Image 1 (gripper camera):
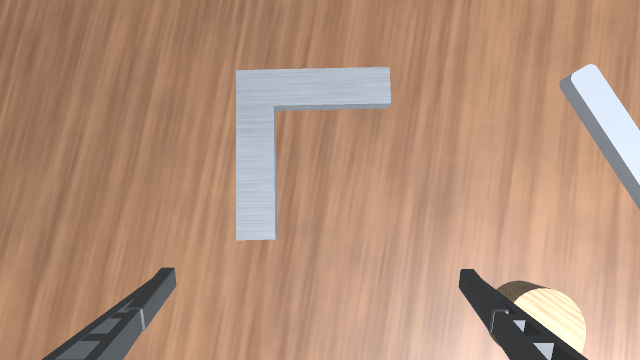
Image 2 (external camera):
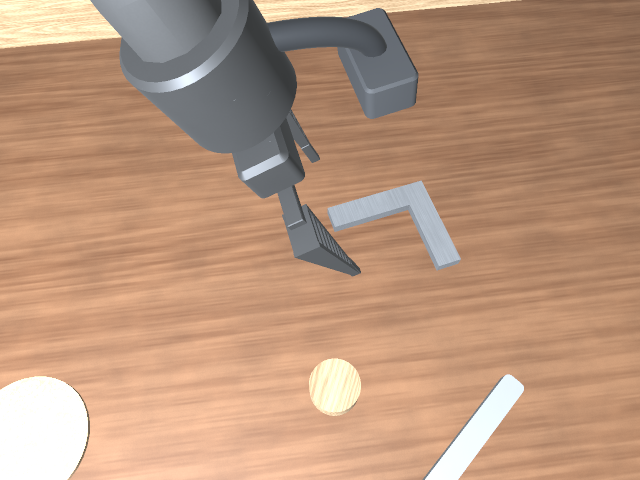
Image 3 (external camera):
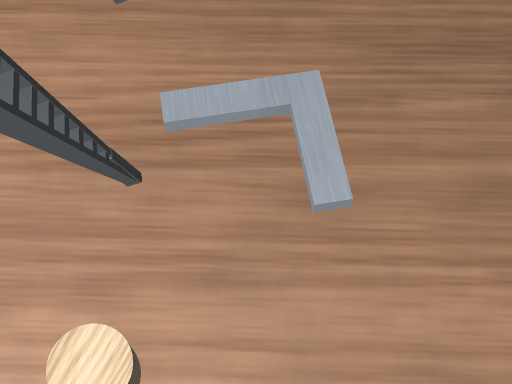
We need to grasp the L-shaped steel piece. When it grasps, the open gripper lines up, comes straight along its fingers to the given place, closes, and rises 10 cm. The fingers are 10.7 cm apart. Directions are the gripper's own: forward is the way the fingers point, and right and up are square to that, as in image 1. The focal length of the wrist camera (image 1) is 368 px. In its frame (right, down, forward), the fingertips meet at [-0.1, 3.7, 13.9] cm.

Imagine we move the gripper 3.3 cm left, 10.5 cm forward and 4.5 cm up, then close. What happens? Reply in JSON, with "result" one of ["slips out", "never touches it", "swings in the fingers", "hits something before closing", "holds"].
{"result": "holds"}

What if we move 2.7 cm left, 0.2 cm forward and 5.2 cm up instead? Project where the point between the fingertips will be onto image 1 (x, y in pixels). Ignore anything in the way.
[241, 138]

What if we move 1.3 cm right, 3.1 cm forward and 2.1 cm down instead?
[346, 284]
